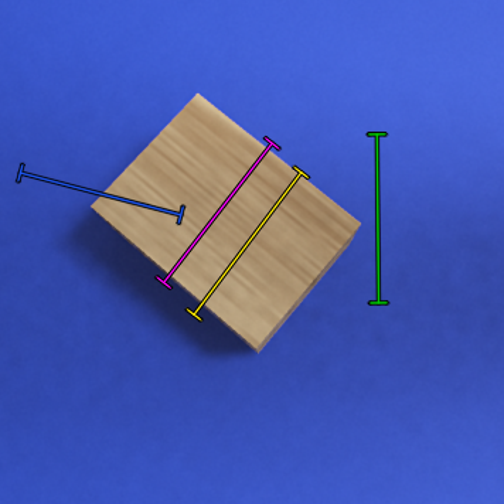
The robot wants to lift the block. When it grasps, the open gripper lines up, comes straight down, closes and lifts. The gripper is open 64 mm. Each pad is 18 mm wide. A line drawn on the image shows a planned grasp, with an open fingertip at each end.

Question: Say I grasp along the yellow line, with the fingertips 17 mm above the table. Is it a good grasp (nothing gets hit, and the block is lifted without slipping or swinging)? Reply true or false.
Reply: true
